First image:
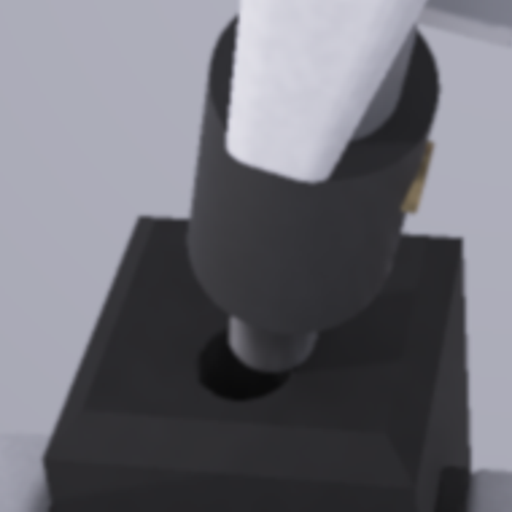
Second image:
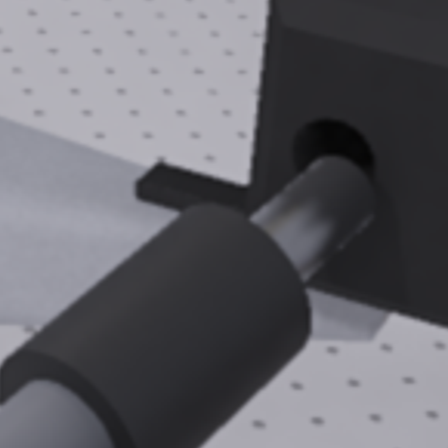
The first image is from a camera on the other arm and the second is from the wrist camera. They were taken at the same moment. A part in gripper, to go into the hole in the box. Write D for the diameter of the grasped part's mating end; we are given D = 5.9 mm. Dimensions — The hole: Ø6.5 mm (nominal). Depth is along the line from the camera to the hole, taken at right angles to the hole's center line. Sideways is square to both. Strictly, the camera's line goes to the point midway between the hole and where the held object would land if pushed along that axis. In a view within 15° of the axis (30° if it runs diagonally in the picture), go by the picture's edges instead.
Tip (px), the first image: (272, 332)
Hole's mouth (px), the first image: (246, 360)
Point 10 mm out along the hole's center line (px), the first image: (233, 250)
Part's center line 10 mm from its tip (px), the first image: (287, 259)
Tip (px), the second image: (345, 189)
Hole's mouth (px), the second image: (332, 160)
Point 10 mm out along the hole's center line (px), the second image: (283, 215)
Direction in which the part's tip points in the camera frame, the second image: [0.59, -0.38, 0.71]
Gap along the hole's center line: 1.1 mm
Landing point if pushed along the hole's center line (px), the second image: (350, 183)
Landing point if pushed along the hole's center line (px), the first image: (273, 343)

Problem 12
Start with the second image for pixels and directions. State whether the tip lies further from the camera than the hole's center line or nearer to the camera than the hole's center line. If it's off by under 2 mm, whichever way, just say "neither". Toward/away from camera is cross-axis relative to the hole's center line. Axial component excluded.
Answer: neither

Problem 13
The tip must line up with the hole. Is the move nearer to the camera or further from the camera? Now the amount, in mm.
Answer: 0.5 mm nearer

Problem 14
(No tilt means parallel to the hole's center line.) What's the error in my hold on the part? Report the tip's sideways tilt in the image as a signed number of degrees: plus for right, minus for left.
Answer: 6°

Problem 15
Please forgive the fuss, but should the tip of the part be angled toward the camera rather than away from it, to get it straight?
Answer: No

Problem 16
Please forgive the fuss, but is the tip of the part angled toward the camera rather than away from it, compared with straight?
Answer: Yes

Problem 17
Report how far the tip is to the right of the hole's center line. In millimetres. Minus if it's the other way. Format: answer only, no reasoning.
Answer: 2.1

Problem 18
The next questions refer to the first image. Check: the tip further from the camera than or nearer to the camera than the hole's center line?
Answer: Further

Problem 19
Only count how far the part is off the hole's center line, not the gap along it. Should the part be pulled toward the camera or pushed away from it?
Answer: pulled
